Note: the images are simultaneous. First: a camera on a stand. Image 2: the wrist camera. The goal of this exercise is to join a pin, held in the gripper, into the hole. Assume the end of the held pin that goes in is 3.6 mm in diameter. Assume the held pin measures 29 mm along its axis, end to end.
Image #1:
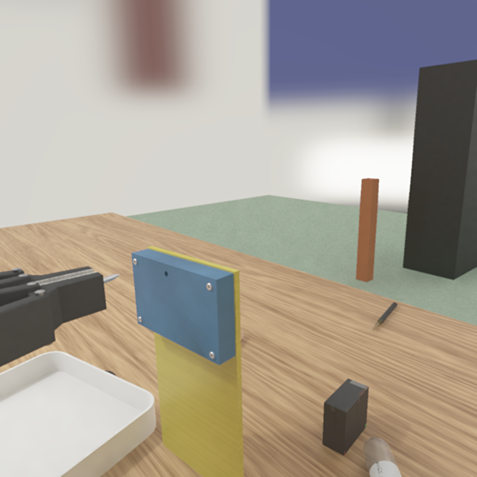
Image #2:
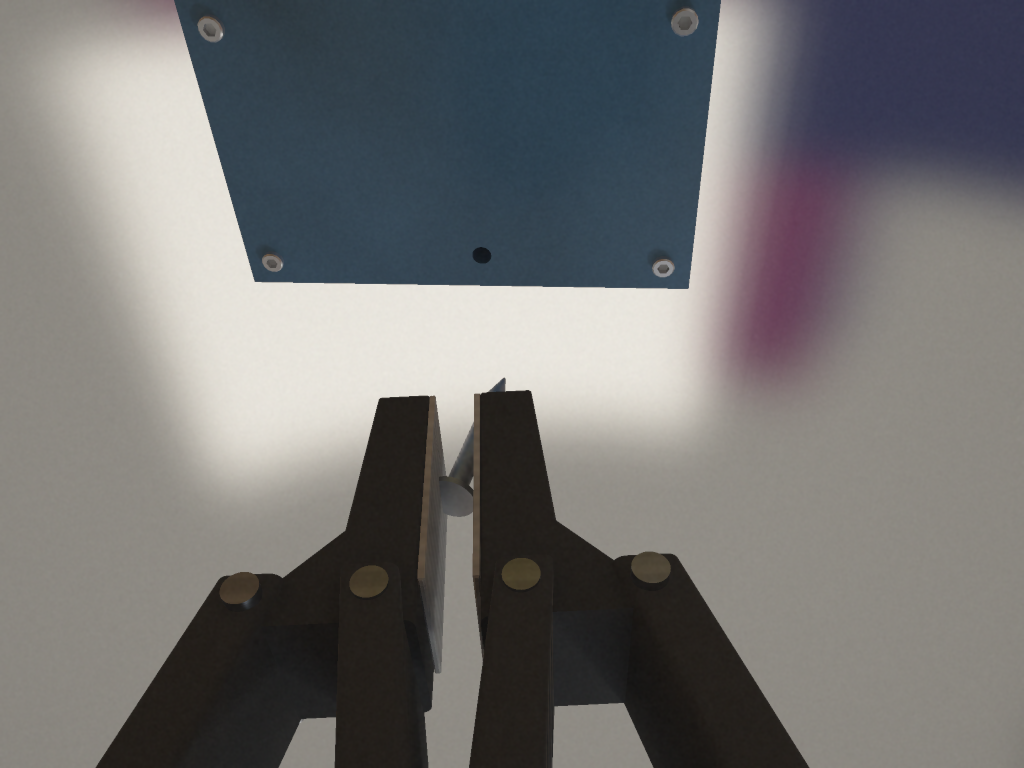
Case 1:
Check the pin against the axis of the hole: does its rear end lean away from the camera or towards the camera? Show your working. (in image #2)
If it were straight, the pin would be seen about 40° from end-on
It's seen about 43° from end-on
Its rear end leans 43 - 40 = 3° away from the camera, so its tip points towards the camera
Final answer: Away
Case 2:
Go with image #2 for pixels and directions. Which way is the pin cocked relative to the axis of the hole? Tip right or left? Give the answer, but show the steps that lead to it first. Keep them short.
Tip at (504, 378)
20 mm back along its center line: (469, 456)
If it were straight, that would be at (491, 459)
The difference has a component of 22.3 px left
At about 6.27 px/mm, that's 22.3 / 6.27 = 3.6 mm
Its rear end leans asin(3.6 / 20) = 10° that way, so its tip points right
Final answer: Right
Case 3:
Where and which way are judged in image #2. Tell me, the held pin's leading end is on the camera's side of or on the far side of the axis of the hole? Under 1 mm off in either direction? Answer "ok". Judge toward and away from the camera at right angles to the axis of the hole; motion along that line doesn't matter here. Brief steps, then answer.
Image #2: tip at (504, 378), hole at (481, 255)
Image #1: tip at (119, 274), hole at (166, 273)
Let g be the gap along the axis, d the offset away from image #2's camera, and s the offset to the right in image #2
s ≈ 8.5 mm
In image #2 it looks 20.1 mm out along the axis: 0.54 g + 0.84 d - 0.04 s = 20.1
In image #1 it looks 27.8 mm out along the axis: 0.83 g - 0.32 d + 0.46 s = 27.8
Solving: g = 30.6 mm, d = 4.7 mm
Final answer: Far side
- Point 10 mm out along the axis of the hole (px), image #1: (154, 277)
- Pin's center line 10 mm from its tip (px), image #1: (107, 279)
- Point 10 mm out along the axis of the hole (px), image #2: (475, 283)
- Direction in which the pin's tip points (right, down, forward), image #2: [0.27, -0.63, 0.73]
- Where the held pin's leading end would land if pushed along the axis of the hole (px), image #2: (519, 282)
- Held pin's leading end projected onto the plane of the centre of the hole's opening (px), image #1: (159, 262)
